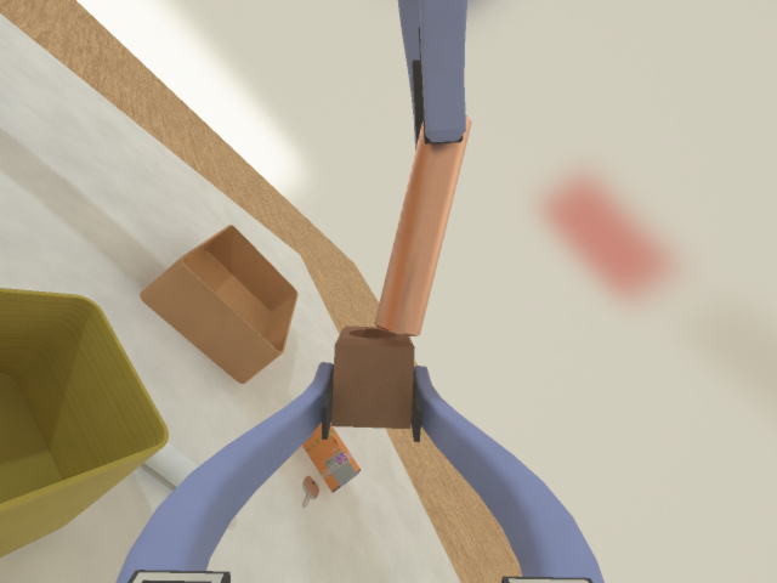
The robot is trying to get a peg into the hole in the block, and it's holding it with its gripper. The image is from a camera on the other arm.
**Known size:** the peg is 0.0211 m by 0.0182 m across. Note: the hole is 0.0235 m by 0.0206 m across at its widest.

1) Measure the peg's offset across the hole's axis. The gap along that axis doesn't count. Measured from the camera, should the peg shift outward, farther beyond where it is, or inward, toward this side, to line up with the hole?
Outward

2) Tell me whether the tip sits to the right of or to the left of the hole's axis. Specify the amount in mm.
Right, 9.6 mm

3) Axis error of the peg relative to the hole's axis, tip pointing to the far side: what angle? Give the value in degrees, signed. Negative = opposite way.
-1.9

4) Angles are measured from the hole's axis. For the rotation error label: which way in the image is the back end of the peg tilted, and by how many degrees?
Right, 10.8°

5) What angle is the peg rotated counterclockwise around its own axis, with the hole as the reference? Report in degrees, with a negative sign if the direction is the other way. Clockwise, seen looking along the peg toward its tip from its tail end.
-23.6

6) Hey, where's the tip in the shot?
(396, 330)

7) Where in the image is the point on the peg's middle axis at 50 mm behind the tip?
(427, 203)

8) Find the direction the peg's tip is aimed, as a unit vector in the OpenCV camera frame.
[-0.23, 0.97, 0.03]

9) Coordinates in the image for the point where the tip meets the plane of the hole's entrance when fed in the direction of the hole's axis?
(396, 342)

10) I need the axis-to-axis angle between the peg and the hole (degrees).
10.9°
